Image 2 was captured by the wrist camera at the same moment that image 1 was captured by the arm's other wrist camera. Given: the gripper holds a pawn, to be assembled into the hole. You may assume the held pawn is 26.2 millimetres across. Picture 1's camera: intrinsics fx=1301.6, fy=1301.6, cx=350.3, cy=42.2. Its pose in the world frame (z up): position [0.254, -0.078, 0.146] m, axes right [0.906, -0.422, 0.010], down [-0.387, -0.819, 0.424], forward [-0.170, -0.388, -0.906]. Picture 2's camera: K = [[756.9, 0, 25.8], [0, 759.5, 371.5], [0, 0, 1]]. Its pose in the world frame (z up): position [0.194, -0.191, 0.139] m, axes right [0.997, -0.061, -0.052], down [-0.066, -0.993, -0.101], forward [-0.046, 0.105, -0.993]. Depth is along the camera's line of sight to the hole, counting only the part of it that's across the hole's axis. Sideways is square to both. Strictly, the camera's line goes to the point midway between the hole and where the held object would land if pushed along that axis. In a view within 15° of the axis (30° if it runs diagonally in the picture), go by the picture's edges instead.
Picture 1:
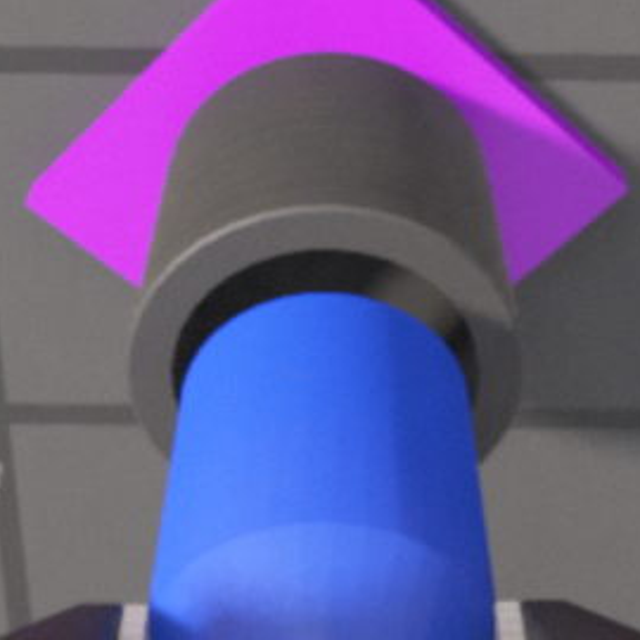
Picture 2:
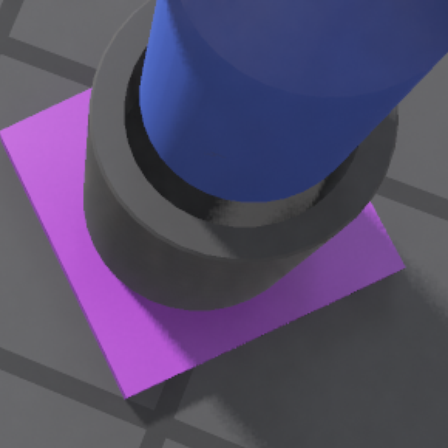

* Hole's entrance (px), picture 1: (325, 378)
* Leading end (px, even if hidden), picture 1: (325, 407)
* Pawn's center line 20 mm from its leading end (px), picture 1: (323, 582)
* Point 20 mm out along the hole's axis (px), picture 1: (323, 541)
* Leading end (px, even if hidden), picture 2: (250, 96)
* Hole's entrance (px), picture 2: (242, 111)
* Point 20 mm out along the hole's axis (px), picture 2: (290, 20)
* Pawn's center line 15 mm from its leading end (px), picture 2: (287, 25)
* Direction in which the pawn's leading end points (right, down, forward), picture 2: [0.05, 0.10, 0.99]
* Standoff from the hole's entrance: 4.1 mm
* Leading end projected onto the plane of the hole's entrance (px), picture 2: (242, 111)
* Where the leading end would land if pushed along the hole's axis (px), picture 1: (325, 378)

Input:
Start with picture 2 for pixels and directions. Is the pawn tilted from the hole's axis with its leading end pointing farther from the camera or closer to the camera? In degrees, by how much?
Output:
0°
